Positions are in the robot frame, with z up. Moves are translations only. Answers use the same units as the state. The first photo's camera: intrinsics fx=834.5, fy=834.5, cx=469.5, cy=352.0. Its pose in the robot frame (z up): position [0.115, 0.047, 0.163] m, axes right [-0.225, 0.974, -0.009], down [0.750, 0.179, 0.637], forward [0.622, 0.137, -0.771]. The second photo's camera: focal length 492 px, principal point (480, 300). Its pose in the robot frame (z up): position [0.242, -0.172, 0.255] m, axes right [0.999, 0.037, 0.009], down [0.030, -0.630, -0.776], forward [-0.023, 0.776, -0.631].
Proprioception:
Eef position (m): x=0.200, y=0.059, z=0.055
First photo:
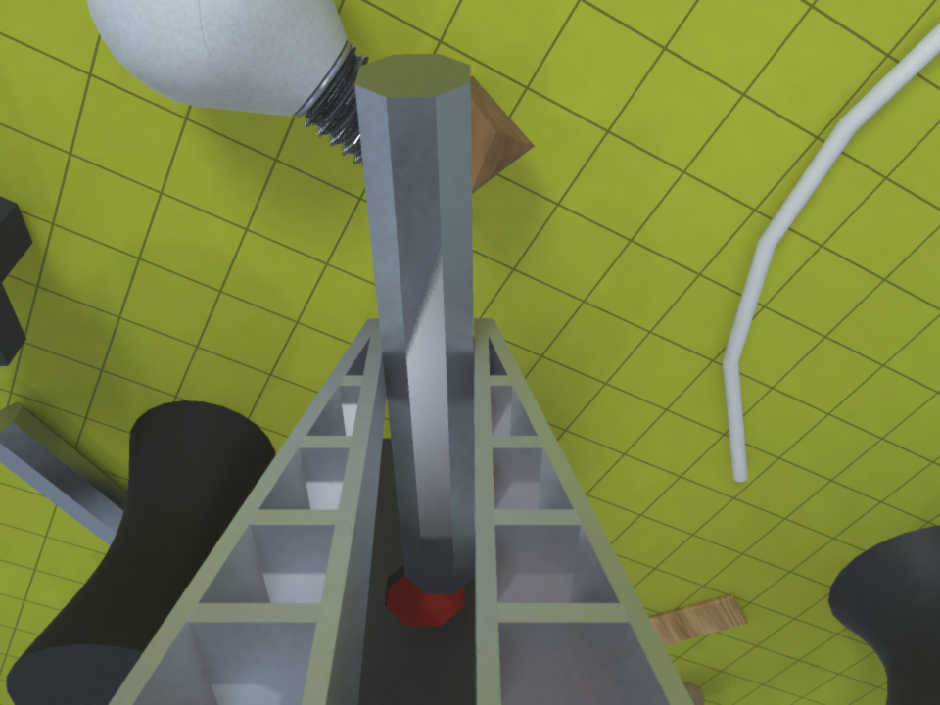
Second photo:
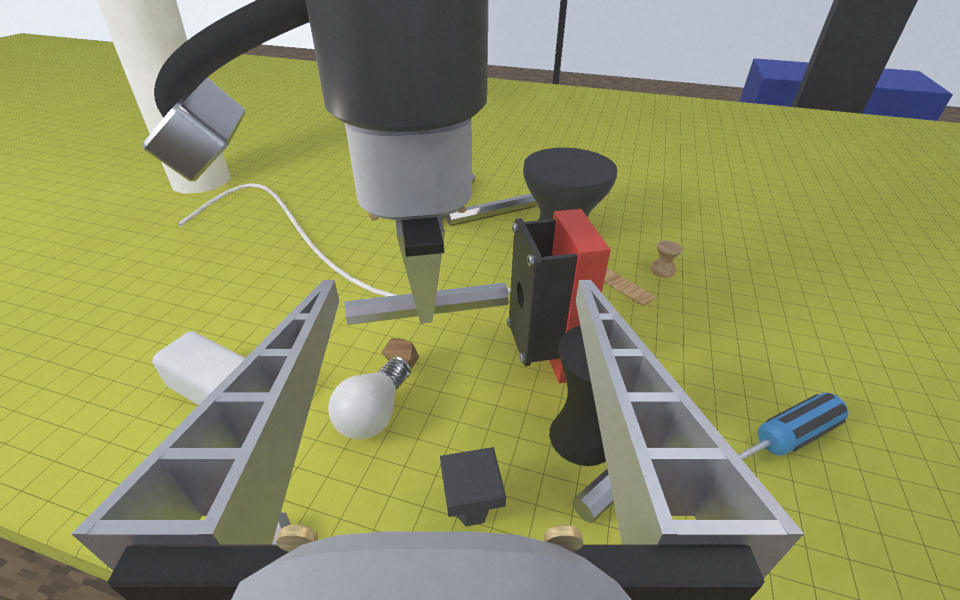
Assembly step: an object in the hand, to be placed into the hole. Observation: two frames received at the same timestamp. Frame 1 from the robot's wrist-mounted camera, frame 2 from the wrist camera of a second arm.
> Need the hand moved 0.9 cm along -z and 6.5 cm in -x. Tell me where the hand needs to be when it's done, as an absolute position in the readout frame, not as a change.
x=0.135, y=0.059, z=0.046
